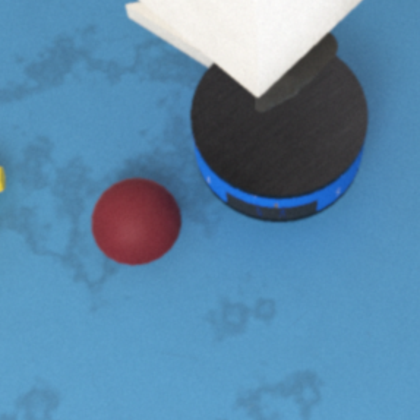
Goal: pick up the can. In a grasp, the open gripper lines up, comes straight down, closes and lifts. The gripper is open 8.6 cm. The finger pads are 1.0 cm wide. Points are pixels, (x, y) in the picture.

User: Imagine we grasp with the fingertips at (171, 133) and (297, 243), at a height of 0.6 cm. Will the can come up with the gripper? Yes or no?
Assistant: No
